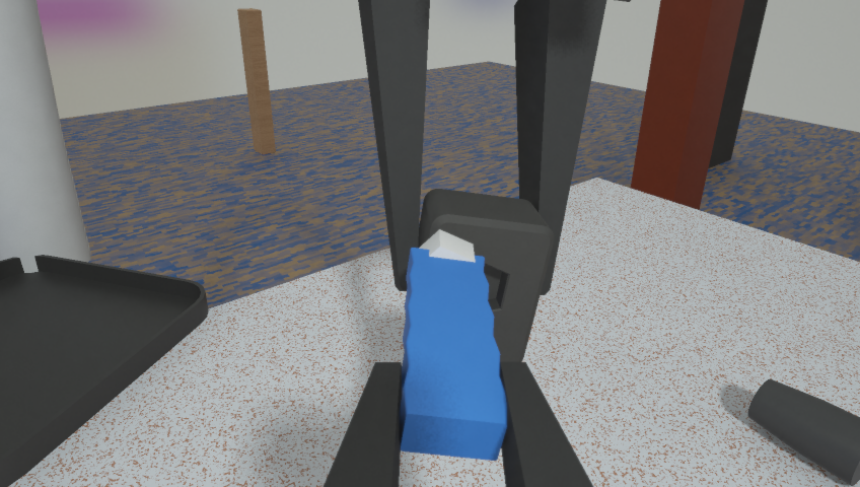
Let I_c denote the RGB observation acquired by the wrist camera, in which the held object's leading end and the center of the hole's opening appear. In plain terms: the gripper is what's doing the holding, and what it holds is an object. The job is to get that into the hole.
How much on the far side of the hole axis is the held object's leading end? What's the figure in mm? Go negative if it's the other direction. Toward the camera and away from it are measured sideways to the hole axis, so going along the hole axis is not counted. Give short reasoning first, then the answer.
Leading end at (444, 255), hole at (478, 289)
Gap along the axis ≈ 4.9 mm
Pushed straight in, it lands at (442, 247)
Its miss has a component of 51.3 px closer to the camera
Scale that way ≈ 3.27 px/mm
Offset = 51.3 / 3.27 = 15.7 mm
Answer: -15.7
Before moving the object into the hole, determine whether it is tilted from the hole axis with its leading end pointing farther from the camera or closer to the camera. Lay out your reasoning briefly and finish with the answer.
Leading end at (444, 255)
50 mm back along its center line: (450, 389)
If it were straight, that would be at (477, 367)
The difference has a component of 13.8 px farther from the camera
At about 4.42 px/mm, that's 13.8 / 4.42 = 3.1 mm
Its back end leans asin(3.1 / 50) = 4° that way, so its leading end points closer to the camera
Answer: closer
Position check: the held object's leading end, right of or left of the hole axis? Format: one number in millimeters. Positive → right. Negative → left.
-5.8
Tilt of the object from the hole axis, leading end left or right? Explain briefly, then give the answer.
Leading end at (444, 255)
50 mm back along its center line: (450, 389)
If it were straight, that would be at (477, 367)
The difference has a component of 32.4 px left
At about 5.37 px/mm, that's 32.4 / 5.37 = 6.0 mm
Its back end leans asin(6.0 / 50) = 7° that way, so its leading end points right
Answer: right
